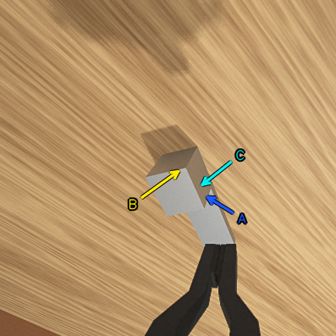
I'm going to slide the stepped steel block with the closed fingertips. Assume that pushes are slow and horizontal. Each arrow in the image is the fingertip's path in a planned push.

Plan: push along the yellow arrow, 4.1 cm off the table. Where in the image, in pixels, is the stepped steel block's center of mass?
(191, 193)

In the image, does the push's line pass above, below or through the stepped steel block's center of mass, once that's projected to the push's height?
Above it

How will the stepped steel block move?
It slides, and turns clockwise by about 30° (seen from above).
